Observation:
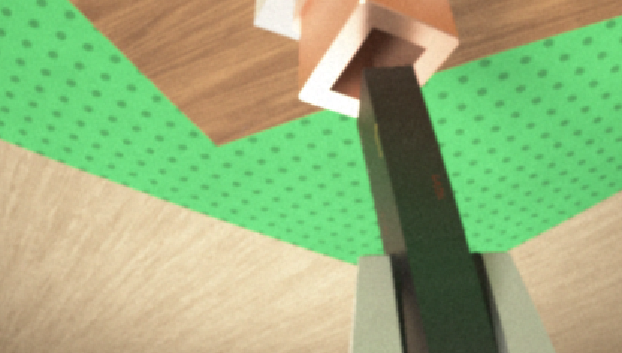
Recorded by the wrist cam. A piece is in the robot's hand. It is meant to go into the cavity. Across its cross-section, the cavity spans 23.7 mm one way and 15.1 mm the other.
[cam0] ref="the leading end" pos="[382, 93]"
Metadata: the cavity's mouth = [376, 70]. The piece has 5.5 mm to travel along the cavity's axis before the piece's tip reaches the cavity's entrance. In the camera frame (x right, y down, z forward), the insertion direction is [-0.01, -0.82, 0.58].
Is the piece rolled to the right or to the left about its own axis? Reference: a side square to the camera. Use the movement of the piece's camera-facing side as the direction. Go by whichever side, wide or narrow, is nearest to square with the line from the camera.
Right

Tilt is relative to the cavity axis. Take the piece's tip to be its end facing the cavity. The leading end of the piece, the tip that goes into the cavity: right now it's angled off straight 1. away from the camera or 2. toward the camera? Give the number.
2

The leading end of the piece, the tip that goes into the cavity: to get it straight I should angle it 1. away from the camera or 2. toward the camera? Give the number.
1

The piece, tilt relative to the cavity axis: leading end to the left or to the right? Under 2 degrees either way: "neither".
Left

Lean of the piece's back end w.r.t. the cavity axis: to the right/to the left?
Right

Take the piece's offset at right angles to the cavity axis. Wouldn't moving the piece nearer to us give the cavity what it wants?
Yes

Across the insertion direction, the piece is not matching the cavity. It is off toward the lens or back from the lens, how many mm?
Back from the lens, 2.7 mm.

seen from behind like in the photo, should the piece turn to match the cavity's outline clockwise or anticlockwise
clockwise

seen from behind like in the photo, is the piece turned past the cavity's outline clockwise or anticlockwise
anticlockwise

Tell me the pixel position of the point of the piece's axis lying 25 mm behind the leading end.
[405, 179]

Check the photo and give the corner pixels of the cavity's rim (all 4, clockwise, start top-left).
[373, 26], [427, 48], [378, 107], [327, 90]

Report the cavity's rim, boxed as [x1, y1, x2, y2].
[327, 26, 427, 107]

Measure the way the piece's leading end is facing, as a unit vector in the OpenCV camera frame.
[-0.14, -0.83, 0.53]

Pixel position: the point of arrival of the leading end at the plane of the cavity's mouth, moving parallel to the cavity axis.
[380, 77]

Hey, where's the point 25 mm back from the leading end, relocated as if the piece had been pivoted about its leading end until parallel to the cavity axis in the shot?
[391, 177]
